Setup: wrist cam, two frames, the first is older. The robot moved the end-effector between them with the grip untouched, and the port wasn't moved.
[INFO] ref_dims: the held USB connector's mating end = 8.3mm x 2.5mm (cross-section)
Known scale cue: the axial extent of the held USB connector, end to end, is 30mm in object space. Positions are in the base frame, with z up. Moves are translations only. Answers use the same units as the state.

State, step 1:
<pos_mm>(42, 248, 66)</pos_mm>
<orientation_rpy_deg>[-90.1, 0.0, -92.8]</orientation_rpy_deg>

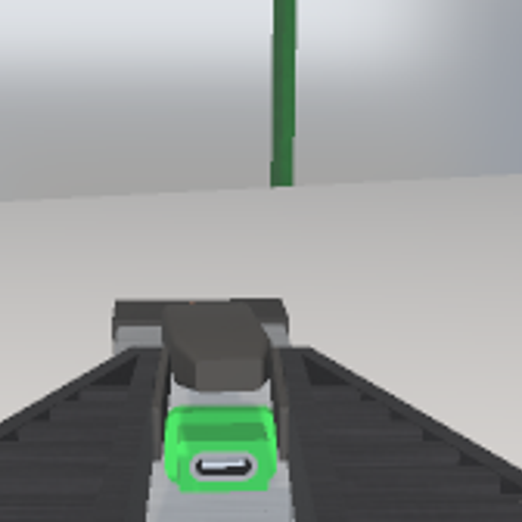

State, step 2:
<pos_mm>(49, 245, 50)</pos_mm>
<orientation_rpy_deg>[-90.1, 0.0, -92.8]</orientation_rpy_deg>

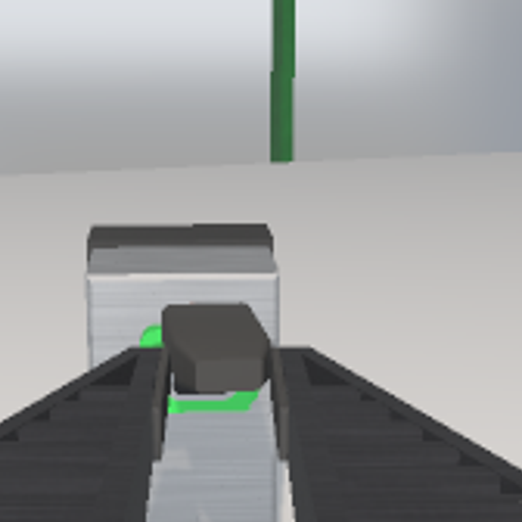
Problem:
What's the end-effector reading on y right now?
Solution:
245

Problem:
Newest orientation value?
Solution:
[-90.1, 0.0, -92.8]

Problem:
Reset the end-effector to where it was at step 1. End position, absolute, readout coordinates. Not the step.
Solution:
(42, 248, 66)
